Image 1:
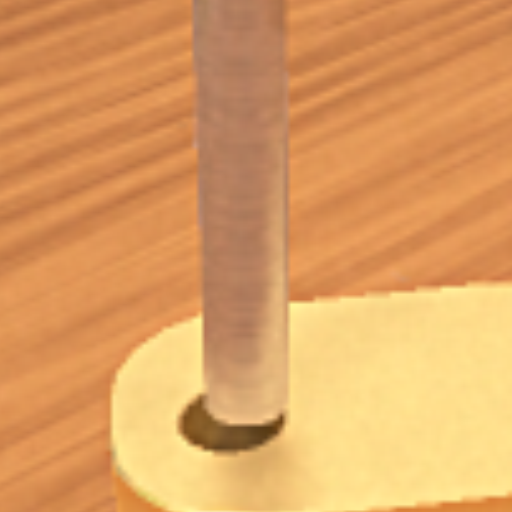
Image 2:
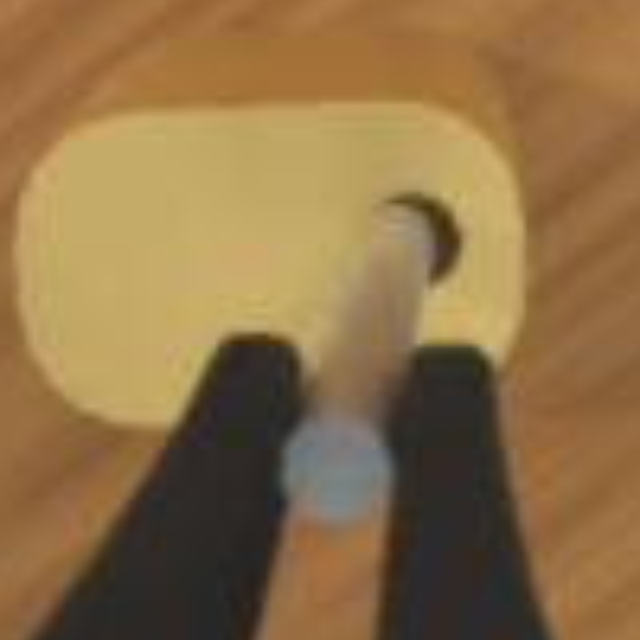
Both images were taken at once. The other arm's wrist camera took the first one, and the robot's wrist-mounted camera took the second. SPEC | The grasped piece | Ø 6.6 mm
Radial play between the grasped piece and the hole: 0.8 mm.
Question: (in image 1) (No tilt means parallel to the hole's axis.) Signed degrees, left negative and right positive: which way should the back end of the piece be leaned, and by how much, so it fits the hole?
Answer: -3°
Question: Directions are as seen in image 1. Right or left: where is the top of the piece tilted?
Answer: right
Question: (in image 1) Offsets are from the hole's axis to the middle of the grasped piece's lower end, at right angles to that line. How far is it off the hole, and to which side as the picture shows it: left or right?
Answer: 1.3 mm to the right
